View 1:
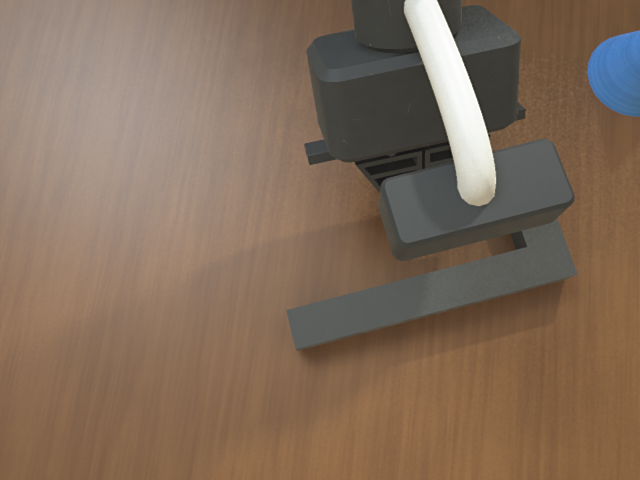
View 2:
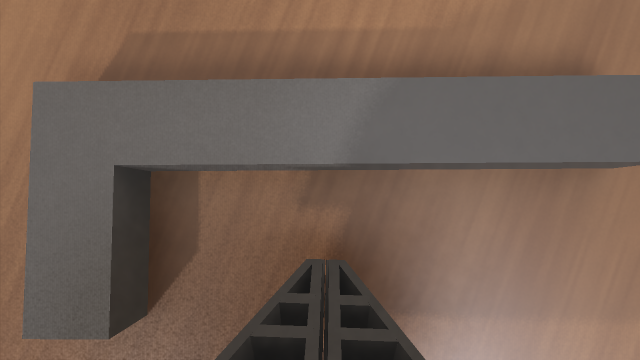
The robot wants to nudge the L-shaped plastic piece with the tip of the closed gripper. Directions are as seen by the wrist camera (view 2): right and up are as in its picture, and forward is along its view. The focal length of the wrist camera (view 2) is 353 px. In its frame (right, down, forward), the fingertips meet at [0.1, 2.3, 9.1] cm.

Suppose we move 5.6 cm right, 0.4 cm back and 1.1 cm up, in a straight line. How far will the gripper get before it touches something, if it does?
All the way

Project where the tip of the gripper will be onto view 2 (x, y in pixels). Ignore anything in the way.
[553, 230]
